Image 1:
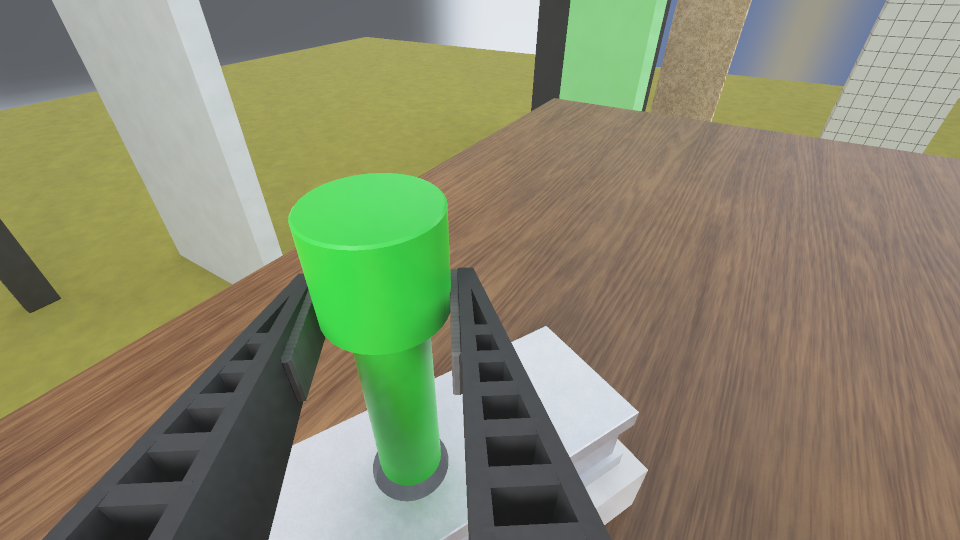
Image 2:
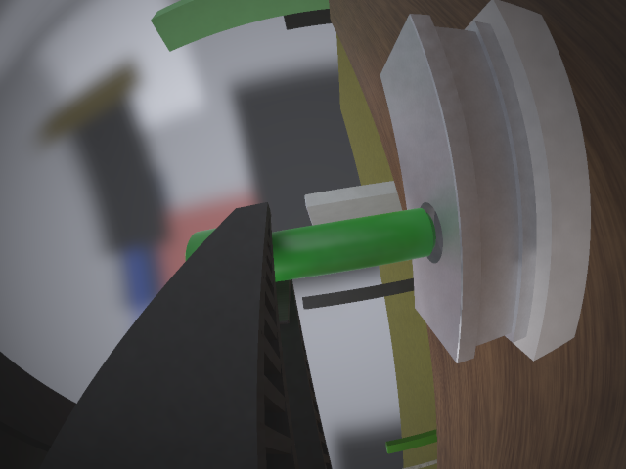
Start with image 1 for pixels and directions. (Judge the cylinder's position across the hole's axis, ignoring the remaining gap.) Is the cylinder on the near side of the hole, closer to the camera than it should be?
No
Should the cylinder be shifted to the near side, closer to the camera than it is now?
Yes
